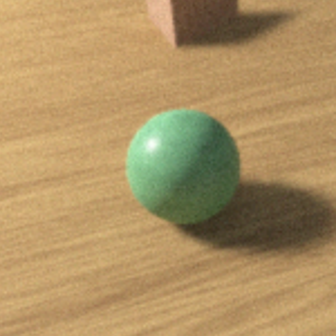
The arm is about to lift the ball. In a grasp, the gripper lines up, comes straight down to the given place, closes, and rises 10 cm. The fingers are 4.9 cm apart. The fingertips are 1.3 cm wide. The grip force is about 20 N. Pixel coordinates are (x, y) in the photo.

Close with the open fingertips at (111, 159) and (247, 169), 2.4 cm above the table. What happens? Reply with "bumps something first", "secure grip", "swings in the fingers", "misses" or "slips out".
secure grip
